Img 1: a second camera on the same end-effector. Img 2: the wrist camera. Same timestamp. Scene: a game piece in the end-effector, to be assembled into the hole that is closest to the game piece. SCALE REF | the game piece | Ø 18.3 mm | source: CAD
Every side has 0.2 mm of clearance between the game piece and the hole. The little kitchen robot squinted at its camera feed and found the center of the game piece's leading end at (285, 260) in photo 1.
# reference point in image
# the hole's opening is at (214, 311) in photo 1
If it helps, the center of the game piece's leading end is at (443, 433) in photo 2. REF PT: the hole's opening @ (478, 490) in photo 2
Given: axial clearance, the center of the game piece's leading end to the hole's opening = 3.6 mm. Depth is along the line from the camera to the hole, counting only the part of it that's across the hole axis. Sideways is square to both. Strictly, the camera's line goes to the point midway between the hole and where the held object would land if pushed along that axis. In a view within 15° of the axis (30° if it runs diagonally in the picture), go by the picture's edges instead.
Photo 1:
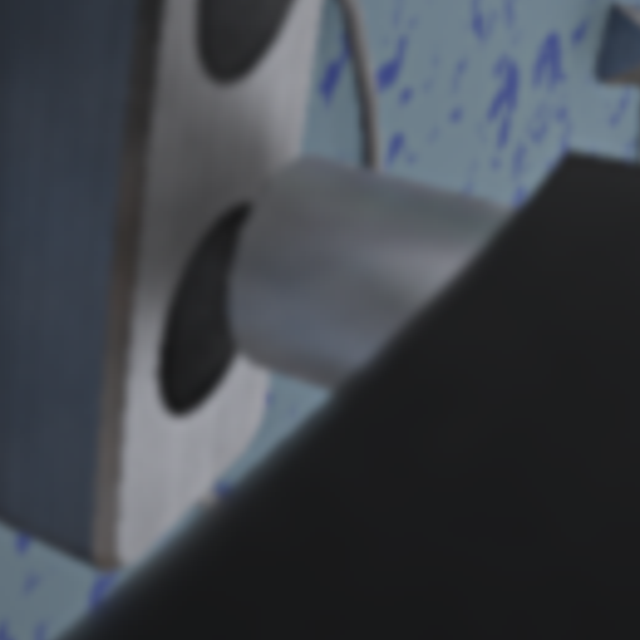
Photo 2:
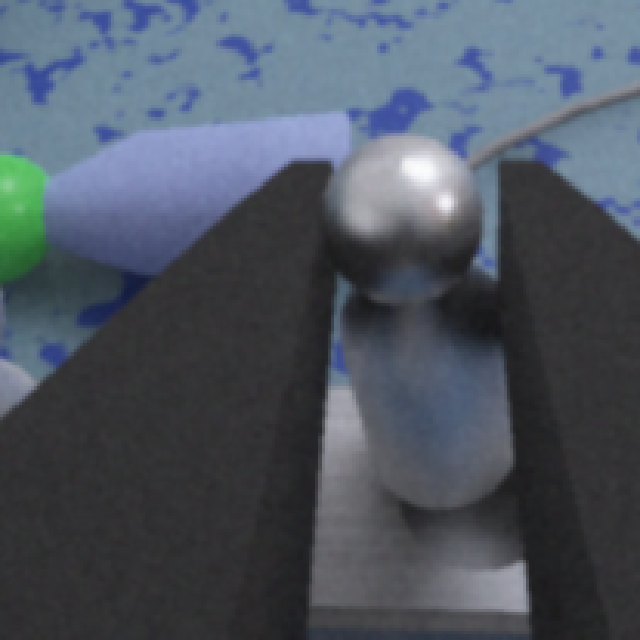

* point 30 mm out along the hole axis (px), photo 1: (562, 435)
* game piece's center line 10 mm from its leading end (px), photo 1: (393, 292)
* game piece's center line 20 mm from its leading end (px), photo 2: (424, 333)
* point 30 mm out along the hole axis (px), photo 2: (484, 316)
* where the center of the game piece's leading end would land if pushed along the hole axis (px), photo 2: (443, 452)
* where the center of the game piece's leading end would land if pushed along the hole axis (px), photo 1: (246, 246)
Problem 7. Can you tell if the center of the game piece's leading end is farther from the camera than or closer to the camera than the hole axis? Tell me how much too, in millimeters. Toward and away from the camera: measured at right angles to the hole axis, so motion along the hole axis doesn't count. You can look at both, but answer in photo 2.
5 mm farther
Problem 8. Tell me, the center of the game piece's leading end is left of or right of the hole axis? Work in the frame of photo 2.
left
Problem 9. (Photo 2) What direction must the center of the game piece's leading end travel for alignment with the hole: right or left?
right
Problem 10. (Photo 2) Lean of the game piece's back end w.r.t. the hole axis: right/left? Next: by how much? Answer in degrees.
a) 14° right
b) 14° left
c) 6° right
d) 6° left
d
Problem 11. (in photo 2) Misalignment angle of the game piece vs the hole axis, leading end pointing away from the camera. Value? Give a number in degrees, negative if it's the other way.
5
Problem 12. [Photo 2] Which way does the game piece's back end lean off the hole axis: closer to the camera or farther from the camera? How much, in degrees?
5° closer
